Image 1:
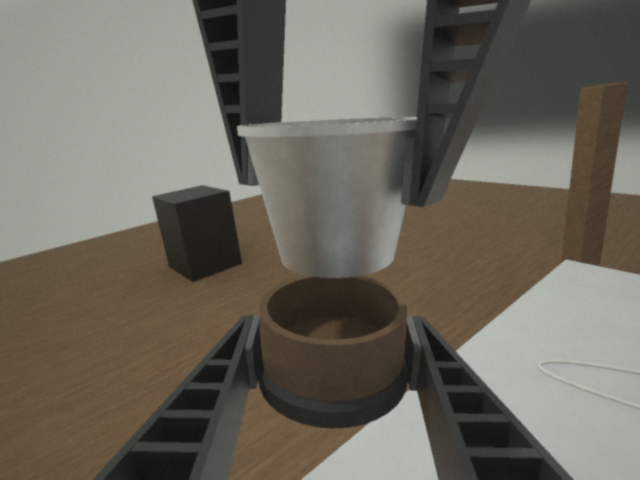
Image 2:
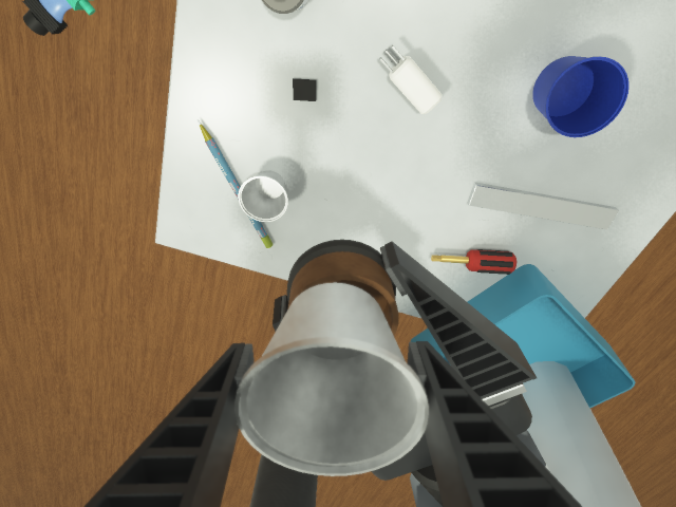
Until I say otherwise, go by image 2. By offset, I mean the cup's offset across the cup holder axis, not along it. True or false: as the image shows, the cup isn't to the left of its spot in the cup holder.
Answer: False

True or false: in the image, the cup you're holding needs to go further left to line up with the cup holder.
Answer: False

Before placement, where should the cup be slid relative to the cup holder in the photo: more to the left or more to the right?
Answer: It should be slid more to the right.

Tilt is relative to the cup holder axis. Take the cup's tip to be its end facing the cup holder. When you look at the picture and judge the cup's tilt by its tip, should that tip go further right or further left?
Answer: The tip should go further left.

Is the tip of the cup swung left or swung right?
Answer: It's swung right.

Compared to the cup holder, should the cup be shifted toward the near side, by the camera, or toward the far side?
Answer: Toward the far side, 7.9 mm.
